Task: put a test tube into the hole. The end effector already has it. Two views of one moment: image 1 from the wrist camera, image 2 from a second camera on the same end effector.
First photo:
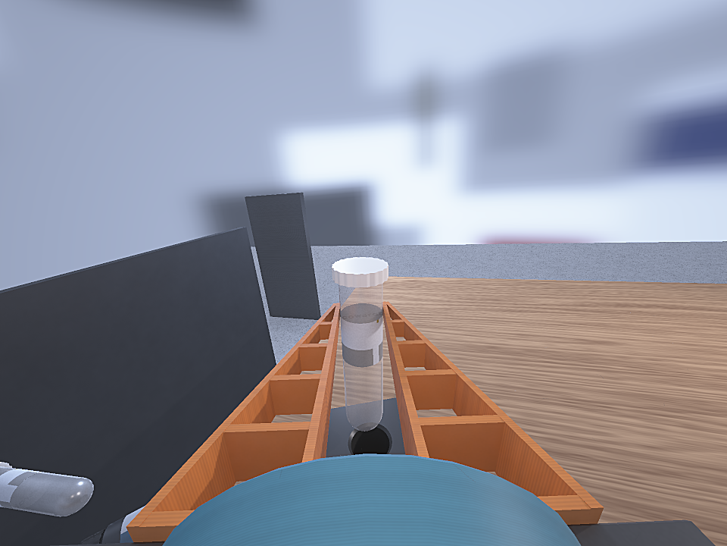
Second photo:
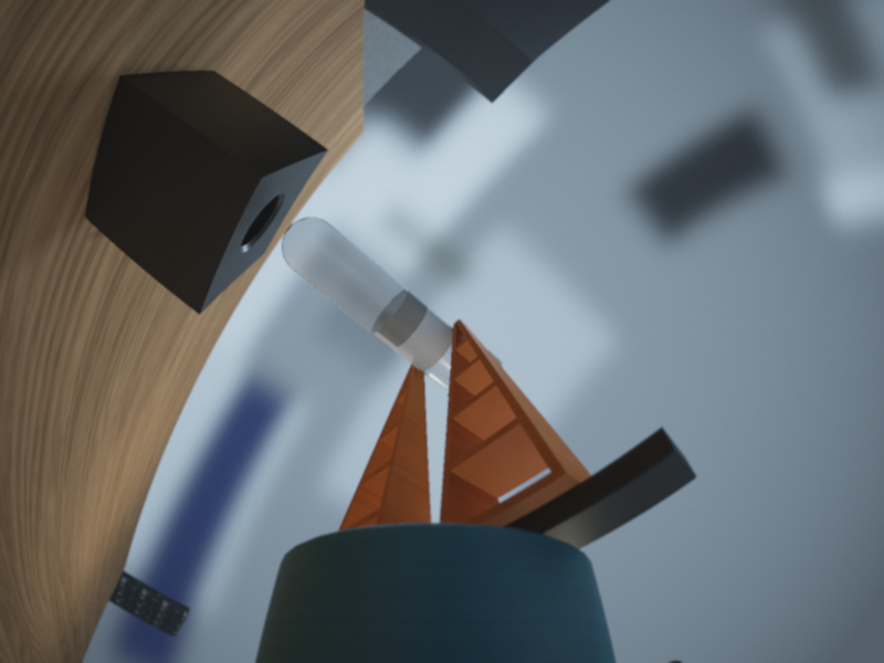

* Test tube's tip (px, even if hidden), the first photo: [364, 423]
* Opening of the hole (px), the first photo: [370, 441]
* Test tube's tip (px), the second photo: [288, 228]
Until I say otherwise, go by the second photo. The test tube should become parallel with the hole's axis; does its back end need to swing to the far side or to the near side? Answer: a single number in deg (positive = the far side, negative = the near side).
-1
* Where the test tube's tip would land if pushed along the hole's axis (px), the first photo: [365, 434]
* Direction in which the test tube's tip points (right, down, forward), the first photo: [0.02, 0.95, 0.32]
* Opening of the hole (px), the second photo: [262, 222]
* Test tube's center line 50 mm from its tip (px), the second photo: [377, 301]
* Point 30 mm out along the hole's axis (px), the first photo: [366, 406]
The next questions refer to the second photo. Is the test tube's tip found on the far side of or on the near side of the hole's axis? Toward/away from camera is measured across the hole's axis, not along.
Far side
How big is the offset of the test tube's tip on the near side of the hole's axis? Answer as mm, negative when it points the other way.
-4
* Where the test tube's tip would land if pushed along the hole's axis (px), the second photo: [270, 214]
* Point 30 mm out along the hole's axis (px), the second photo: [318, 264]
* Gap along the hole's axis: 10 mm
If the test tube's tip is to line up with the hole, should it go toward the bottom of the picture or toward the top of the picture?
Down
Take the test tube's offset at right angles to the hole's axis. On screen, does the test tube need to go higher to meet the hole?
No
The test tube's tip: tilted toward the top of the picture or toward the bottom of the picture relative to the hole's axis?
Up
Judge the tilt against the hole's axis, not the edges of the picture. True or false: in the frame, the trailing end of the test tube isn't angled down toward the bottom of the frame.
False
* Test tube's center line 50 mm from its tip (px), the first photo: [362, 362]
